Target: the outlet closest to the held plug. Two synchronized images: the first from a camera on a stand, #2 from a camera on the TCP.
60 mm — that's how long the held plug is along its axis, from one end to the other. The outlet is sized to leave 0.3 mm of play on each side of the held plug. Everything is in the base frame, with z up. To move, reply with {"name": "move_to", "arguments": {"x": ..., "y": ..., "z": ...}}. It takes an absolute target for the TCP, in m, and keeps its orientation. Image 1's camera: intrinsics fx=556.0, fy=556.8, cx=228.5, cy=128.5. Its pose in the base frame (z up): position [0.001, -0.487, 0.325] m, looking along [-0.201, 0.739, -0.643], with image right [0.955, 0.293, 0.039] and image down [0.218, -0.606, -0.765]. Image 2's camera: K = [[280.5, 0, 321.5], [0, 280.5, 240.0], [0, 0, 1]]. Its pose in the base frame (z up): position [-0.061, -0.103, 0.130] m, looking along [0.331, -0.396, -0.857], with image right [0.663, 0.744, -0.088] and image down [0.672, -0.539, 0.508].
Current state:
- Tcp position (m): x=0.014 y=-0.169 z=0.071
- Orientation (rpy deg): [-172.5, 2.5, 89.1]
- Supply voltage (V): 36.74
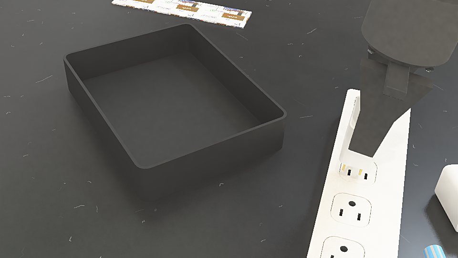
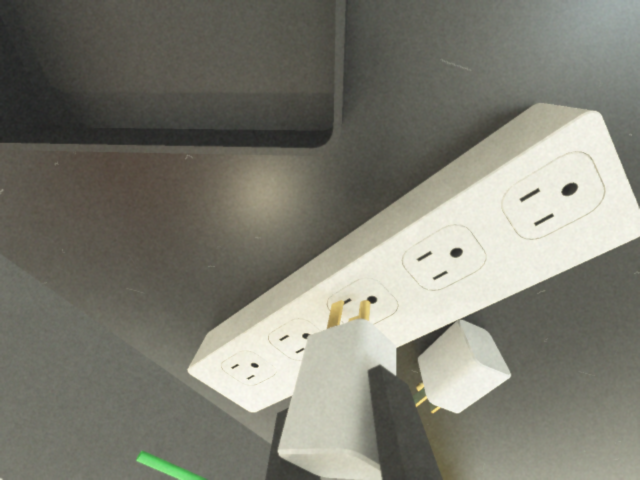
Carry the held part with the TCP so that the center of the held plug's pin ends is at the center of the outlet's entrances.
{"name": "move_to", "arguments": {"x": 0.019, "y": -0.169, "z": 0.066}}
